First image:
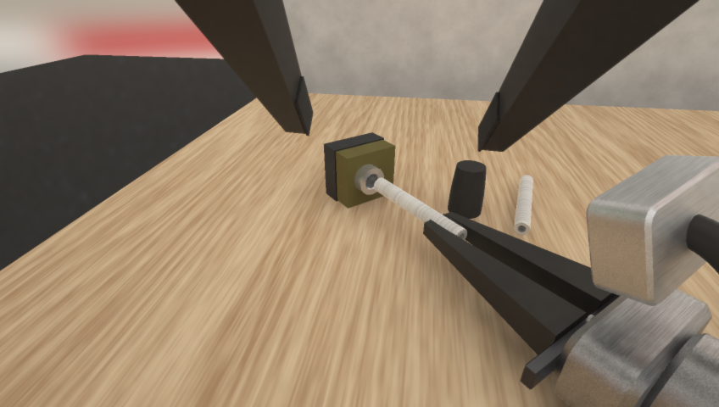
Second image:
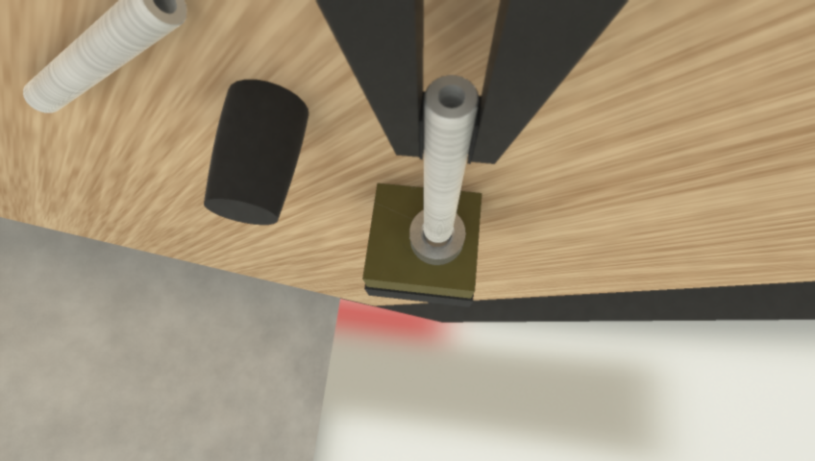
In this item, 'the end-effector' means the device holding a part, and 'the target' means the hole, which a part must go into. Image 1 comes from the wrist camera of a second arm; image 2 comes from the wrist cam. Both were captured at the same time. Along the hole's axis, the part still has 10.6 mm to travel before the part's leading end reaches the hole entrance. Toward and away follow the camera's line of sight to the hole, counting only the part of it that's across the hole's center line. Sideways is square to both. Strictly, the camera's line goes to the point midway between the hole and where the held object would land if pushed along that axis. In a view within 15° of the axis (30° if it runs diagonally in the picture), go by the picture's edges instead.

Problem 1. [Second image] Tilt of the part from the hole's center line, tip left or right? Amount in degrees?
0.0°
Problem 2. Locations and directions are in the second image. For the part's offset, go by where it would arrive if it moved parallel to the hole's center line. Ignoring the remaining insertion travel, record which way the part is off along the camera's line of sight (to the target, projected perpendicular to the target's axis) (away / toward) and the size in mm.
Toward, 1.9 mm
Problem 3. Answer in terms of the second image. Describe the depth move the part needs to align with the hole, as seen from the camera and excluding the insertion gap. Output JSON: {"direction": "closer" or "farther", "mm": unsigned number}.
{"direction": "farther", "mm": 1.9}
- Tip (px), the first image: [379, 184]
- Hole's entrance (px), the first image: [372, 181]
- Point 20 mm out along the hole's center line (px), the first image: [386, 190]
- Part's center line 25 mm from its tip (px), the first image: [397, 196]
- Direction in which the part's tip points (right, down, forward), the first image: [-0.56, -0.42, 0.71]
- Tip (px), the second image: [438, 228]
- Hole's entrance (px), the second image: [437, 232]
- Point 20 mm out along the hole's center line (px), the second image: [439, 217]
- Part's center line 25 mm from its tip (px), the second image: [440, 207]
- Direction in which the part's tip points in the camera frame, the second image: [0.03, 0.32, 0.95]
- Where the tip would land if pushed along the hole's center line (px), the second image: [437, 236]
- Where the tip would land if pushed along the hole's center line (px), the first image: [372, 179]
